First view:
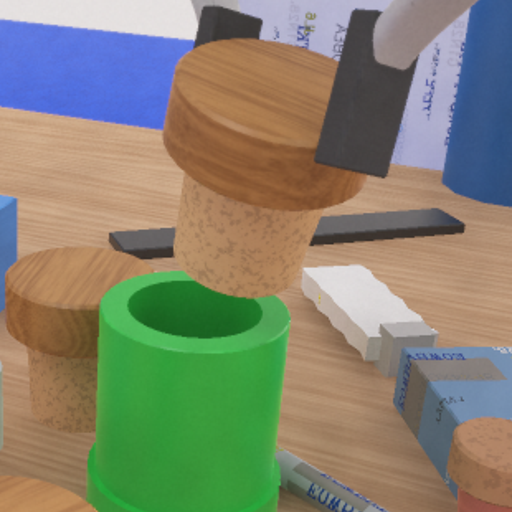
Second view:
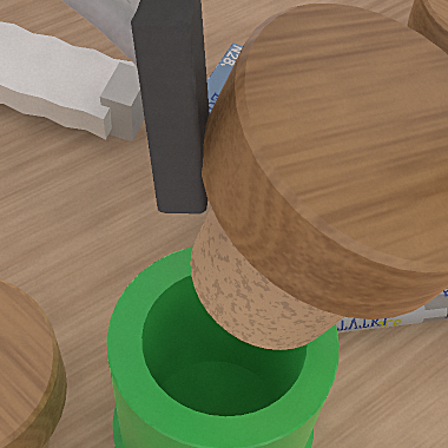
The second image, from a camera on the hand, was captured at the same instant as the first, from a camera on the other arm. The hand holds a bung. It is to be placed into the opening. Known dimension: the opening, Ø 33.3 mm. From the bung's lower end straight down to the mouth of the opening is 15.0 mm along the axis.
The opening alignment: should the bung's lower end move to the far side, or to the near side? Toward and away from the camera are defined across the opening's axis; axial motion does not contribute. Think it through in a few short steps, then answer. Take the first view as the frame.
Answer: The first view: leading end at [235, 257], opening at [194, 307]
The second view: leading end at [266, 277], opening at [225, 339]
Let g be the gap along the axis, d the offset away from the first view's camera, and s the offset to the right in the first view
s ≈ 8.8 mm
In the first view it looks 12.7 mm out along the axis: 0.91 g + 0.42 d - 0.01 s = 12.7
In the second view it looks 6.2 mm across the axis (right is positive): -0.86 d + 0.51 s = 6.2
Solving: g = 15.0 mm, d = -2.0 mm
So: Far side
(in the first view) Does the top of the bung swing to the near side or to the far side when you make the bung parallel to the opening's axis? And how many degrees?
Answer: 14 degrees to the far side
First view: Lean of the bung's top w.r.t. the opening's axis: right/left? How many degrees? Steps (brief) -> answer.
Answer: Leading end at [235, 257]
30 mm back along its center line: [264, 149]
If it were straight, that would be at [246, 134]
The difference has a component of 19.0 px right
At about 4.52 px/mm, that's 19.0 / 4.52 = 4.2 mm
Its top leans asin(4.2 / 30) = 8° that way, so its leading end points left
So: 8 degrees right
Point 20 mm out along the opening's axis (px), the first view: [200, 231]
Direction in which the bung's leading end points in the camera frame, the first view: [-0.15, 0.78, 0.61]
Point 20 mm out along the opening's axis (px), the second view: [232, 288]
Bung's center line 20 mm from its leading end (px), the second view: [311, 221]
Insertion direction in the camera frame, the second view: [-0.14, 0.45, 0.88]
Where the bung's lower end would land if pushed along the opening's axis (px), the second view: [259, 315]
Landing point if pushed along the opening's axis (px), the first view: [230, 313]
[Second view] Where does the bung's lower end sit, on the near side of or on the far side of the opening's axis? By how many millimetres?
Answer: 6.8 mm to the far side
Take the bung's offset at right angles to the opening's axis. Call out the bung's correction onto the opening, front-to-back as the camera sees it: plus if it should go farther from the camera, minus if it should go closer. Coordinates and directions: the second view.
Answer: -6.8 mm
